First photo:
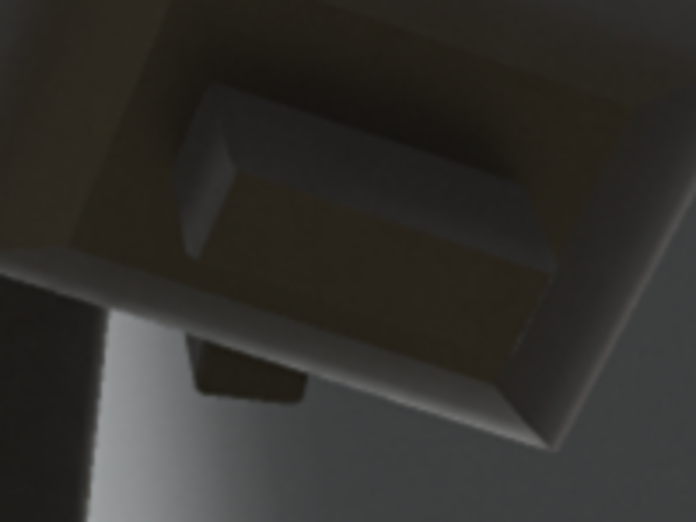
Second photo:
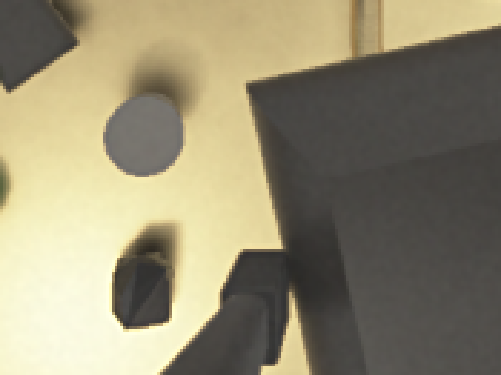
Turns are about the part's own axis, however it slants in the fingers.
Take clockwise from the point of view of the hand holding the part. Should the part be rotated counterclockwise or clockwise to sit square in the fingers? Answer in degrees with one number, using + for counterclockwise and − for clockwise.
-12
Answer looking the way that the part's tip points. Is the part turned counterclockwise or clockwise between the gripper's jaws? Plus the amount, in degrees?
counterclockwise, 12°
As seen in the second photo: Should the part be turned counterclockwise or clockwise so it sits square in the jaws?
clockwise
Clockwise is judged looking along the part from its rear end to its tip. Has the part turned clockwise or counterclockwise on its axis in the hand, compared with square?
counterclockwise
